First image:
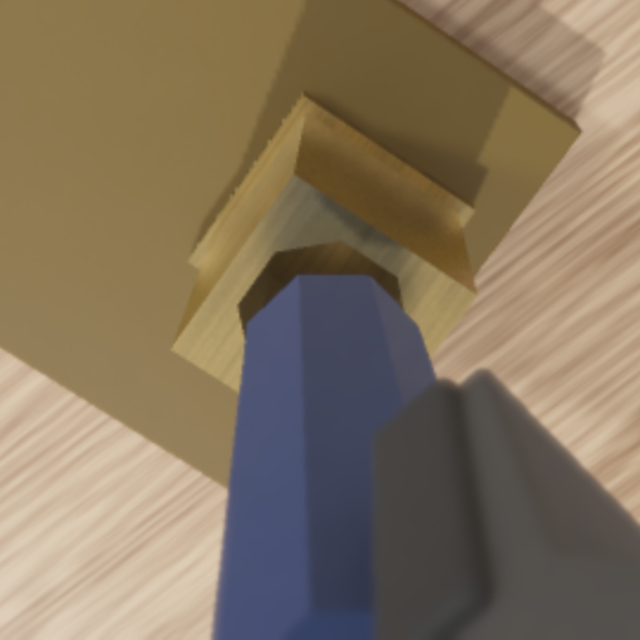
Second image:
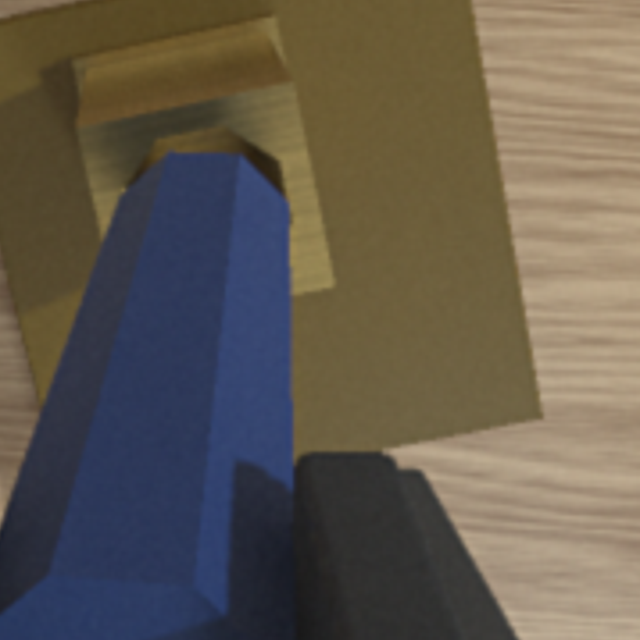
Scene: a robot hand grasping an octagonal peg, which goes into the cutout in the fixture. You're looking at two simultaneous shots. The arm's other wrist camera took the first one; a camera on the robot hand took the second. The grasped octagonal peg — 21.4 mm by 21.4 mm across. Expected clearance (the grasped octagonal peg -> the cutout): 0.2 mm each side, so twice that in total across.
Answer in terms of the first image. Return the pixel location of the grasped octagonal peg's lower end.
(332, 359)
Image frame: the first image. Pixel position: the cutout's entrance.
(323, 322)
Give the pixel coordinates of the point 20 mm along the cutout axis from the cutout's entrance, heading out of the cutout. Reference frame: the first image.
(318, 387)
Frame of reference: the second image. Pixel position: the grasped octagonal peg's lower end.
(203, 233)
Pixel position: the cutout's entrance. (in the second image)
(207, 207)
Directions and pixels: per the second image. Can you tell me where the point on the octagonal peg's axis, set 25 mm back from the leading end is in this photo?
(188, 322)
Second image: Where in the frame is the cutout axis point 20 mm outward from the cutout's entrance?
(216, 262)
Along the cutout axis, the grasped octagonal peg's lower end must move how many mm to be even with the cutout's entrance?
12.2 mm
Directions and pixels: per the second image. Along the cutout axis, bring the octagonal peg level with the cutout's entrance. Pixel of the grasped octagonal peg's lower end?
(198, 201)
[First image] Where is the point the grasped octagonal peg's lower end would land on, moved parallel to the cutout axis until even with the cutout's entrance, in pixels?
(334, 321)
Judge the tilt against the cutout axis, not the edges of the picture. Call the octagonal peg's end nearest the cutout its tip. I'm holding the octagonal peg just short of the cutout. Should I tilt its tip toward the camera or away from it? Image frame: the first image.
Toward the camera.
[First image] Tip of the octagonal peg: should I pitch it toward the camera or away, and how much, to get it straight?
Toward, 6.3°
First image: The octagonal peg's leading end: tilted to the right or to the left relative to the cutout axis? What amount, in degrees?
3.0 deg left
